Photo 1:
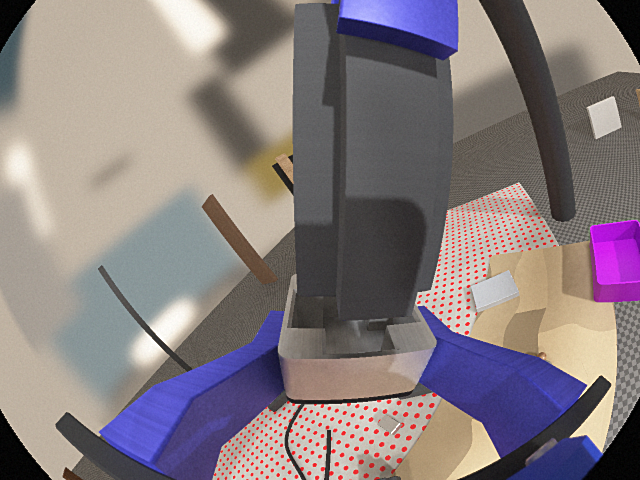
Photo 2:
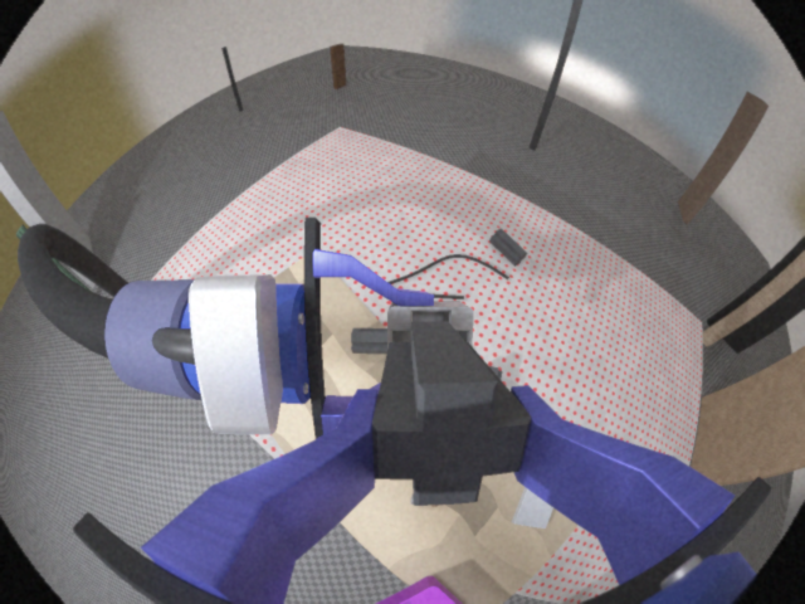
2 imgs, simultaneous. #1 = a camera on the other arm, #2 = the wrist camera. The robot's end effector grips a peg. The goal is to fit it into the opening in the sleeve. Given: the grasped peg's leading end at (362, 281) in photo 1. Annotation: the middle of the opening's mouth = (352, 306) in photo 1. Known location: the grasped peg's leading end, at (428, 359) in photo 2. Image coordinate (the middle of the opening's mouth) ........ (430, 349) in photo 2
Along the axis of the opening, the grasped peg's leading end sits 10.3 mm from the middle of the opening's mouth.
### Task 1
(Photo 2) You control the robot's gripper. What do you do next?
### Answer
Shift the peg 2.1 mm to the right and 1.2 mm toward the viewer. Then guide it straight in.
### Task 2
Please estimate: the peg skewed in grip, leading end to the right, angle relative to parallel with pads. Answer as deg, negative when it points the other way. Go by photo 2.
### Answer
0
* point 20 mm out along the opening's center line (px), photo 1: (357, 248)
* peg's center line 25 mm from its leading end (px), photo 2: (433, 379)
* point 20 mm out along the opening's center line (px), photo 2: (434, 362)
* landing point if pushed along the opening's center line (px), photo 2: (426, 352)
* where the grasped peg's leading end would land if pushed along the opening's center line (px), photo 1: (359, 309)
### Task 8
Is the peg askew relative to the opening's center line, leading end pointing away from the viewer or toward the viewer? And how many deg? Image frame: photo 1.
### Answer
0°
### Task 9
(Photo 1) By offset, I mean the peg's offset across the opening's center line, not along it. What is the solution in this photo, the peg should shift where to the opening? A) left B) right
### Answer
A
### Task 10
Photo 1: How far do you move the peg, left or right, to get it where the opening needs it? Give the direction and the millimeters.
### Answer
2.1 mm left
